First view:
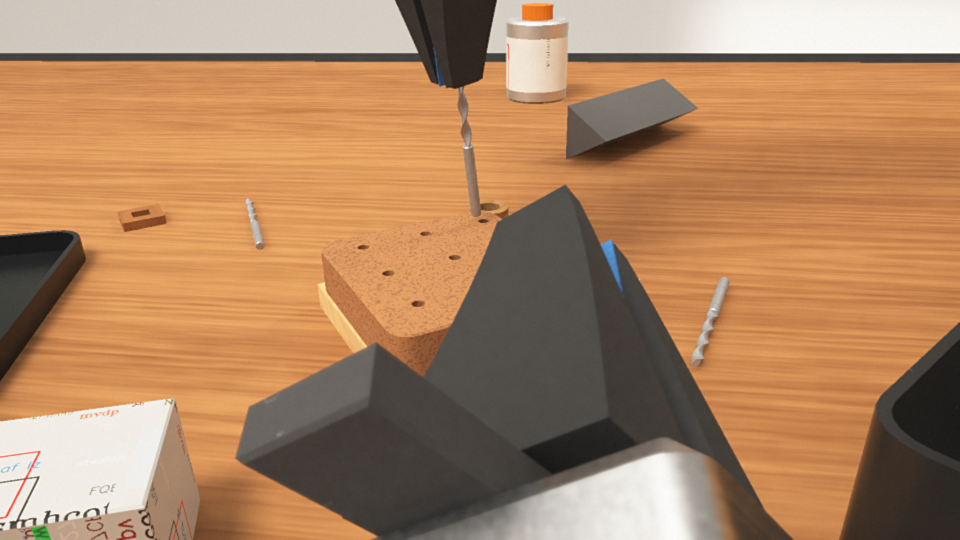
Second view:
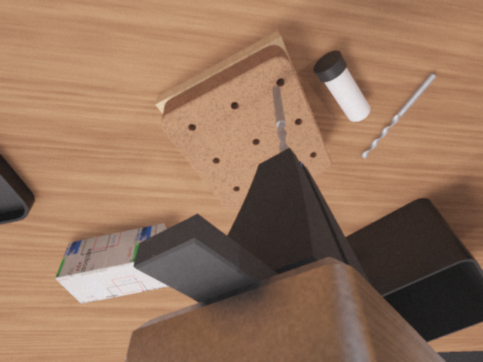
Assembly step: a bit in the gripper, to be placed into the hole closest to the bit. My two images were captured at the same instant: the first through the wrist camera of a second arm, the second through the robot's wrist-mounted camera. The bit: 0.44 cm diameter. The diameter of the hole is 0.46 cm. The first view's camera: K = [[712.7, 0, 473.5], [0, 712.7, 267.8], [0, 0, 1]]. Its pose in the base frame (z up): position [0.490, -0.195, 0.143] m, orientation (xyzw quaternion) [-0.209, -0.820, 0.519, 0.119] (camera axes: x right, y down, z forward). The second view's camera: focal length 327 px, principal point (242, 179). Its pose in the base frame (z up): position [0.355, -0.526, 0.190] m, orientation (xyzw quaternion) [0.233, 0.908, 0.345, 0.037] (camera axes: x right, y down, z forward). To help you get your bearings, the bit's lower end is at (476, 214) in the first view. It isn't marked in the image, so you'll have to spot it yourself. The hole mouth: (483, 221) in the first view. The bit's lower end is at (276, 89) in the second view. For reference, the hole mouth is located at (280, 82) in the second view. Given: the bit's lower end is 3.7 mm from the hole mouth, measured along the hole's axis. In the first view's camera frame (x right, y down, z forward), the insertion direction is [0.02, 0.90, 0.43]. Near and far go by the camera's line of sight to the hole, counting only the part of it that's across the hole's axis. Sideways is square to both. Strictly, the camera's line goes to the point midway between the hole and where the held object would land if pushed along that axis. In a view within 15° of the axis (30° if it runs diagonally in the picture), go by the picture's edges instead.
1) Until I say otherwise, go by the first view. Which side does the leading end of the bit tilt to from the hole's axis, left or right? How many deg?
5 degrees right
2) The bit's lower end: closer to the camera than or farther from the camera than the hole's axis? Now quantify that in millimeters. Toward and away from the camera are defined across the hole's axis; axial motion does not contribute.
2 mm closer
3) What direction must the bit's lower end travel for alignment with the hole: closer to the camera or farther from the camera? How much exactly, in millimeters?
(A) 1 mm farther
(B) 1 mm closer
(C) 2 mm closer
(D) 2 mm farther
D
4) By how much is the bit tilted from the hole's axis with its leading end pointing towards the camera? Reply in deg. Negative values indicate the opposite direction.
-5
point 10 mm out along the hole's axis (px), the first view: (482, 199)
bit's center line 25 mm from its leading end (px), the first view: (469, 160)
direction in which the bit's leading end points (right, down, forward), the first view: [0.11, 0.86, 0.50]
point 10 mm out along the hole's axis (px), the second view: (284, 90)
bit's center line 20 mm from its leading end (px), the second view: (279, 111)
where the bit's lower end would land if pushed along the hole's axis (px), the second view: (274, 86)
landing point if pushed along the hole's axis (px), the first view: (476, 223)
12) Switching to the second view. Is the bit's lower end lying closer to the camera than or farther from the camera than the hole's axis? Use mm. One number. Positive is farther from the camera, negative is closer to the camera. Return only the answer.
1
